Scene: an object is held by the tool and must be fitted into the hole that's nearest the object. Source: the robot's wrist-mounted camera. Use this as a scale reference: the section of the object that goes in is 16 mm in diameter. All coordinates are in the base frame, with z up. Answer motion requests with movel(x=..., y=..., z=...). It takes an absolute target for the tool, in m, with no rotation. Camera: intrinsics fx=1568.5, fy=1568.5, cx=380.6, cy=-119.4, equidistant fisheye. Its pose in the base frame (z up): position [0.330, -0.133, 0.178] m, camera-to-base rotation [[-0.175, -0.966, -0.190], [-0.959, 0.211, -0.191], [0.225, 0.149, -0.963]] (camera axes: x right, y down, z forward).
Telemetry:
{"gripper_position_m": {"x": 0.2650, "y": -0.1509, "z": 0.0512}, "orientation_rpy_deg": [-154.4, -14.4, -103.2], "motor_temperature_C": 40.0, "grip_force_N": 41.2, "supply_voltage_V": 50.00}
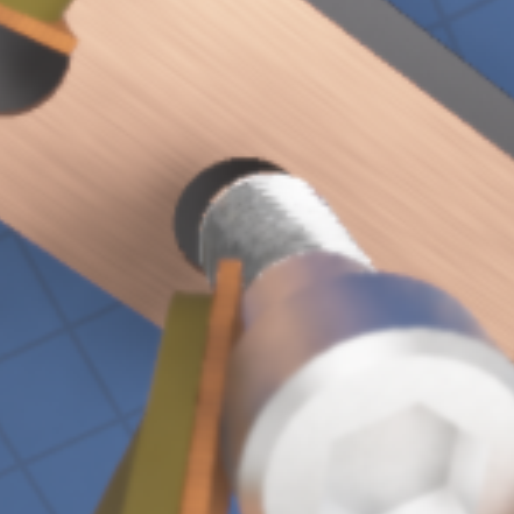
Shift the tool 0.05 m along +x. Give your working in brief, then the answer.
Now at {"x": 0.2650, "y": -0.1509, "z": 0.0512}
Move by {"x": 0.0500, "y": 0.0000, "z": 0.0000}
x: 0.2650 + 0.0500 = 0.3150
y: -0.1509 + 0.0000 = -0.1509
z: 0.0512 + 0.0000 = 0.0512
Answer: movel(x=0.3150, y=-0.1509, z=0.0512)
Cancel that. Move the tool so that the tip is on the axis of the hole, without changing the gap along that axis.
movel(x=0.2594, y=-0.1498, z=0.0512)
